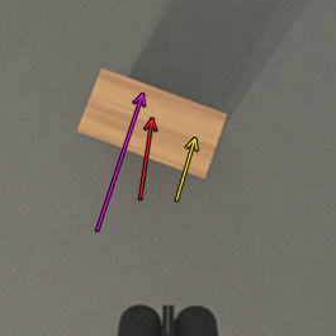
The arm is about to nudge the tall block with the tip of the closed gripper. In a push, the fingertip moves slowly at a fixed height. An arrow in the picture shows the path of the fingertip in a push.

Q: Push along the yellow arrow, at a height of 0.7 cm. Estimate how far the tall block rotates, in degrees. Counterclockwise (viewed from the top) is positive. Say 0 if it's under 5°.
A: 20
